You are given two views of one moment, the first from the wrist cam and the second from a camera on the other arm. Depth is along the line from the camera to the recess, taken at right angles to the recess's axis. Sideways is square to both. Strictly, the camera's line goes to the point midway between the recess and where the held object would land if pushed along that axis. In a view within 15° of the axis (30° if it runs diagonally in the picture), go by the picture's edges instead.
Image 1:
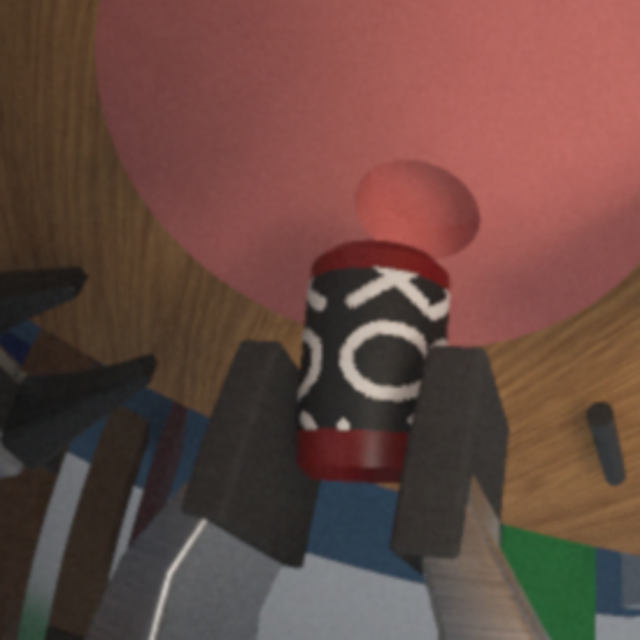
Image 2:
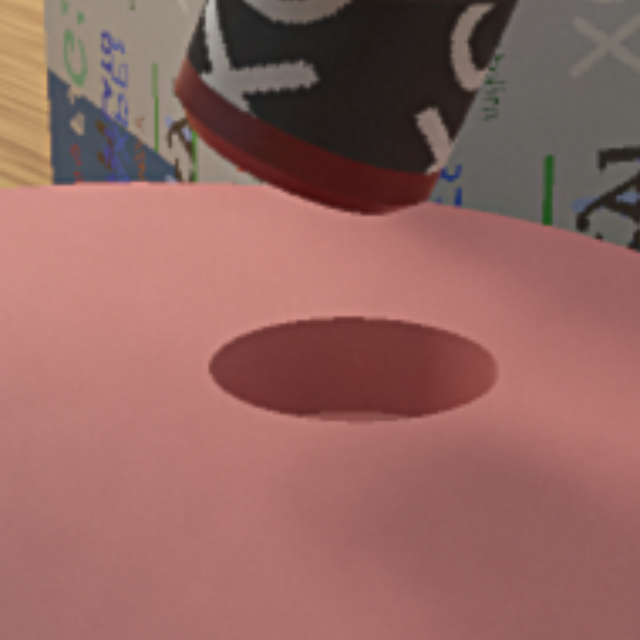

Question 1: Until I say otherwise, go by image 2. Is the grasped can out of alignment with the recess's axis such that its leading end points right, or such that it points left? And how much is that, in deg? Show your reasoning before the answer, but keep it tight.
Leading end at (295, 160)
10 mm back along its center line: (343, 45)
If it were straight, that would be at (294, 34)
The difference has a component of 48.9 px right
At about 12.99 px/mm, that's 48.9 / 12.99 = 3.8 mm
Its rear end leans asin(3.8 / 10) = 22° that way, so its leading end points left
Final answer: left, 22 degrees
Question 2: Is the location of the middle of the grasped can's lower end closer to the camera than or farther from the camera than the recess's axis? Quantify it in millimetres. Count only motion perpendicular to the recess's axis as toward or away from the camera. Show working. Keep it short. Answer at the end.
Image 2: leading end at (295, 160), recess at (355, 366)
Image 1: leading end at (381, 263), recess at (416, 213)
Let g be the gap along the axis, d the offset away from image 2's camera, and s the offset to the right in image 2
s ≈ -4.8 mm
In image 2 it looks 16.2 mm out along the axis: 0.93 g + 0.36 d = 16.2
In image 1 it looks -2.4 mm across the axis (right is positive): 0.77 d + 0.63 s = -2.4
Solving: g = 17.1 mm, d = 0.8 mm
Final answer: farther, 0.8 mm
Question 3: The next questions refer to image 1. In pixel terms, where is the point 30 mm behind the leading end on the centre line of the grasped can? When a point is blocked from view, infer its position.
(371, 465)
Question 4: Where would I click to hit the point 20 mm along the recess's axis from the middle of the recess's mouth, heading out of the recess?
(386, 299)
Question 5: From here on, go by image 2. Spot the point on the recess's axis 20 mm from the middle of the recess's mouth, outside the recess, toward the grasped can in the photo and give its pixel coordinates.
(356, 128)
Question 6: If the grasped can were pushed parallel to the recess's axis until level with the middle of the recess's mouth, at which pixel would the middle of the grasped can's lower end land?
(296, 362)
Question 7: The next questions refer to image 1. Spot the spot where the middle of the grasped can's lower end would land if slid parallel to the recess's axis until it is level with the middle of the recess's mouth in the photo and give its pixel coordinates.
(409, 192)
